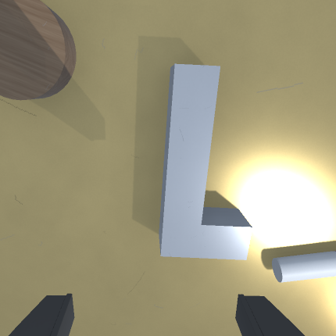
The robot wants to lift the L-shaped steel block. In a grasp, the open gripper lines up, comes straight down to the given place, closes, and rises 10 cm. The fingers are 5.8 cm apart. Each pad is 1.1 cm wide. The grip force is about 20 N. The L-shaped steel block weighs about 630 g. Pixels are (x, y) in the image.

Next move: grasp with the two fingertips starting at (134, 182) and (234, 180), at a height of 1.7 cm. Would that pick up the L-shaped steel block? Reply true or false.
true
